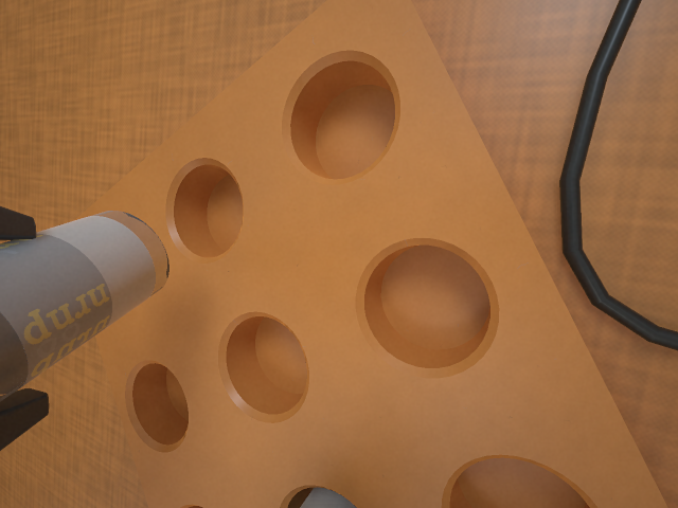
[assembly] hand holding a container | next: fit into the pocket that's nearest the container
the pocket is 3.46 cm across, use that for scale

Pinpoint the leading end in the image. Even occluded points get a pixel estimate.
x=132, y=252
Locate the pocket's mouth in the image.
x=202, y=211
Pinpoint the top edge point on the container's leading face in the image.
x=121, y=215
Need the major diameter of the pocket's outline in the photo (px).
94 px
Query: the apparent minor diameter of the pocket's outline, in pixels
69 px
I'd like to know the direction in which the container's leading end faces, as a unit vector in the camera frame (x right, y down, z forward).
[0.19, -0.37, 0.91]
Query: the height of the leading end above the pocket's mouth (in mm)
27.4 mm
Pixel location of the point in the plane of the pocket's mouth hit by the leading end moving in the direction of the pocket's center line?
x=204, y=249
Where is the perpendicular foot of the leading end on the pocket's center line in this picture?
x=128, y=204
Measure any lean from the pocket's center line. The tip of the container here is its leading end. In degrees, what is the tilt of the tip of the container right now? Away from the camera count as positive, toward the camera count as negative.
+14°
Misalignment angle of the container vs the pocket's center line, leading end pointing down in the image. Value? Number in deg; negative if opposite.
-18
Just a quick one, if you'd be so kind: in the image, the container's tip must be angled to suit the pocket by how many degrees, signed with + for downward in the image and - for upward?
+18°
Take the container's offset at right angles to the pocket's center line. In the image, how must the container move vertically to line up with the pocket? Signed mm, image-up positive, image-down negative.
+14.0 mm
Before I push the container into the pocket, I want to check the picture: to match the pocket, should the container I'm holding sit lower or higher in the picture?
higher
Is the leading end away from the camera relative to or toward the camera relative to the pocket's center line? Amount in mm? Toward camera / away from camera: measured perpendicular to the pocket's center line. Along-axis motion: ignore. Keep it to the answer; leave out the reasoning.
toward, 1.2 mm
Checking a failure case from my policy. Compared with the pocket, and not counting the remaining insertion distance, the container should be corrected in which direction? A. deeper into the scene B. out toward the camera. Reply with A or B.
A
